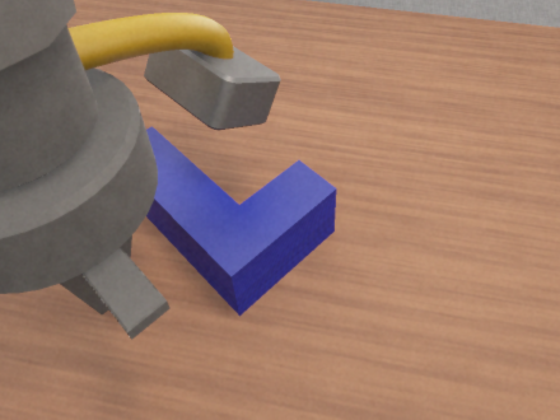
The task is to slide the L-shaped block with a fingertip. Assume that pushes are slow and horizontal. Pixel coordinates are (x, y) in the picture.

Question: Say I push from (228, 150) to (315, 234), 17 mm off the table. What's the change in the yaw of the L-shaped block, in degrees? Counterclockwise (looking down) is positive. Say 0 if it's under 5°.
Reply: -29
